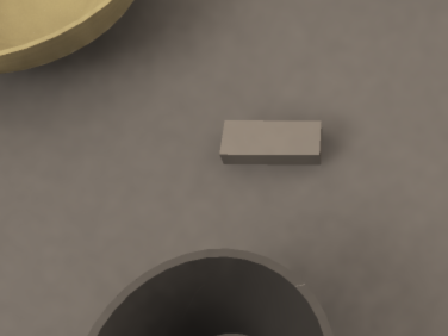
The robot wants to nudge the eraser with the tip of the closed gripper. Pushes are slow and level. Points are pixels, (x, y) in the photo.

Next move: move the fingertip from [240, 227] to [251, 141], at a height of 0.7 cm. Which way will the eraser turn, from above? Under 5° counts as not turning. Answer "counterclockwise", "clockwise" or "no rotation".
clockwise
